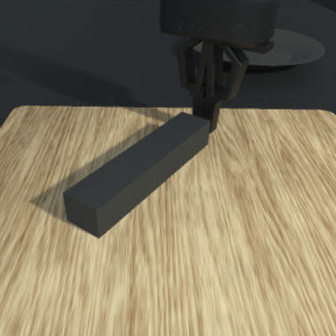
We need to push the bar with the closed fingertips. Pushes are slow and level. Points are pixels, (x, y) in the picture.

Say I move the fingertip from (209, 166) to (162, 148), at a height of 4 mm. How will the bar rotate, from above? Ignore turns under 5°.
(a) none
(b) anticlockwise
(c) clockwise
b
